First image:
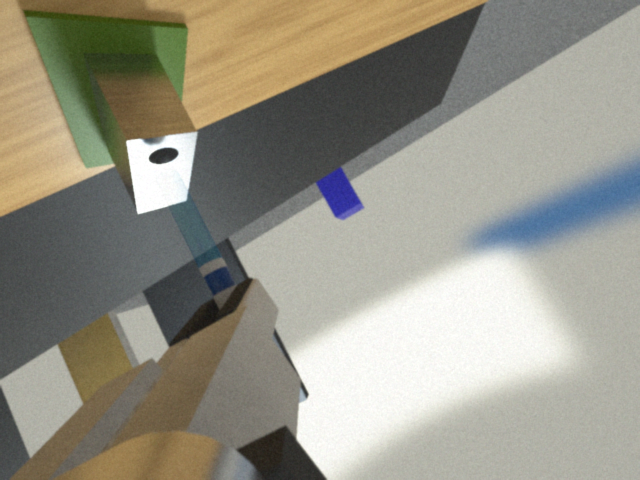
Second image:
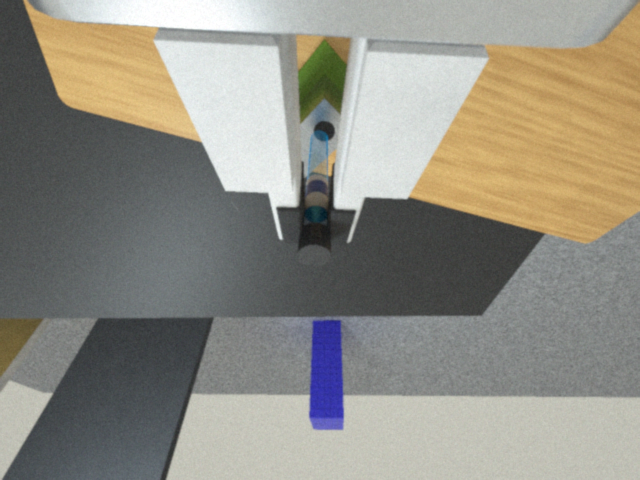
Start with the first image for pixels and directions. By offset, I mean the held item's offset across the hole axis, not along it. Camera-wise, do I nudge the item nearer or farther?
nearer
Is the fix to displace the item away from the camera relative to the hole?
No
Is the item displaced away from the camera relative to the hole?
Yes
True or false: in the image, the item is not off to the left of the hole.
False
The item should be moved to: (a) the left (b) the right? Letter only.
b
